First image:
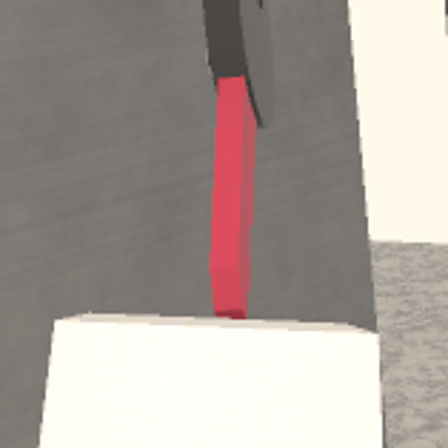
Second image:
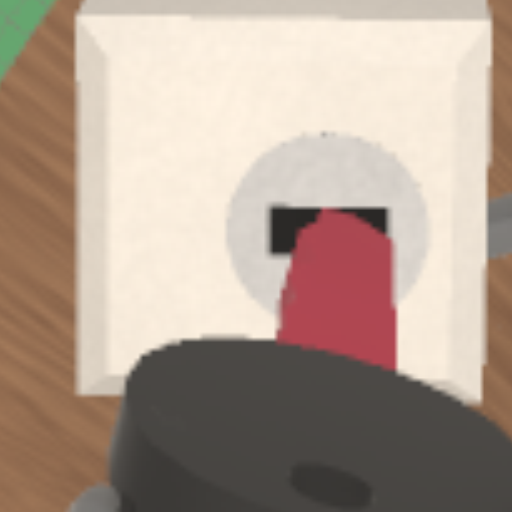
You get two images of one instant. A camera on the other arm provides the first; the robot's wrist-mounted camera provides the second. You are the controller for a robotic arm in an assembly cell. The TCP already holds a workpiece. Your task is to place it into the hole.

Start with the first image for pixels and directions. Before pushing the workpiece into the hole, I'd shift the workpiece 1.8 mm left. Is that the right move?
Not yet. Roll the workpiece 14° counterclockwise, as seen from its rear end. Then make that move, and slide it straight in.
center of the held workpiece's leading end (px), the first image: [230, 316]
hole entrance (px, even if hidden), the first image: [208, 368]
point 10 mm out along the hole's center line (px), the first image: [212, 270]
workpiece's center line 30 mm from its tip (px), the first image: [239, 61]
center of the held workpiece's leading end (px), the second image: [333, 230]
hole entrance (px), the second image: [327, 232]
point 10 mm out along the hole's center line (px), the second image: [325, 287]
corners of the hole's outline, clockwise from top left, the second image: [268, 205], [388, 208], [387, 258], [267, 256]
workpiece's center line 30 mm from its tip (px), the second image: [324, 431]
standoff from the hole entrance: 5.0 mm
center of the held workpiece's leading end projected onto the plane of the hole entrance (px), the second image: [334, 205]
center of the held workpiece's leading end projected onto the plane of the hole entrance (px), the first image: [229, 366]
